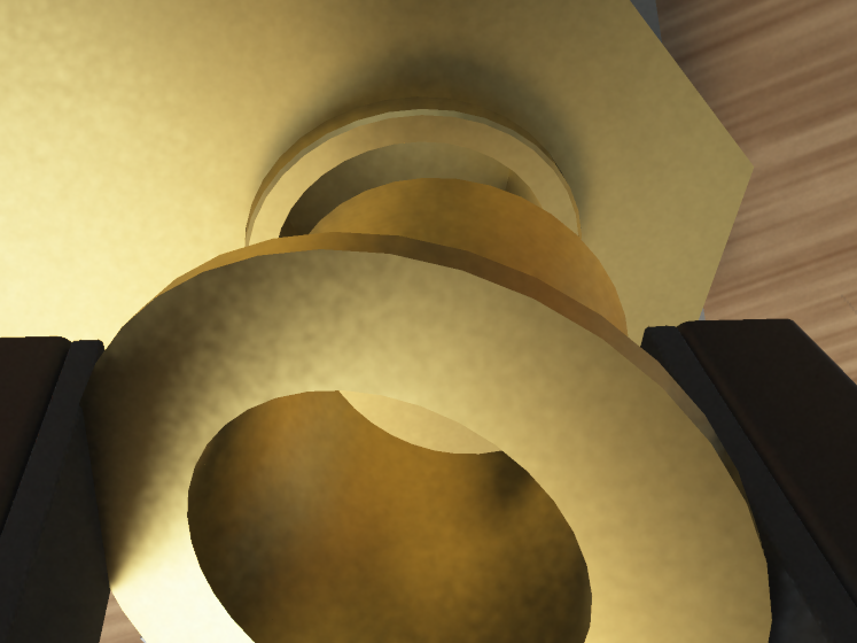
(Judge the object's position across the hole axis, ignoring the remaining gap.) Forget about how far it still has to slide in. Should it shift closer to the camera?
No

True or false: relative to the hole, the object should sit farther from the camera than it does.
True

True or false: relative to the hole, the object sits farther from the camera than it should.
False

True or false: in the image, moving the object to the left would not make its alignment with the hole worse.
True

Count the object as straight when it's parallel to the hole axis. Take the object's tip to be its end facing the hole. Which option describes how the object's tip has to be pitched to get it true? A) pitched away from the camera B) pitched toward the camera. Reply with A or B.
B

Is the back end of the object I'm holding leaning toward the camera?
Yes.

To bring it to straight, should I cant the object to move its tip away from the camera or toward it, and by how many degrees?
Tip toward the camera, 14°

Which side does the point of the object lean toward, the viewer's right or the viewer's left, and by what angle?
The viewer's right, 16°
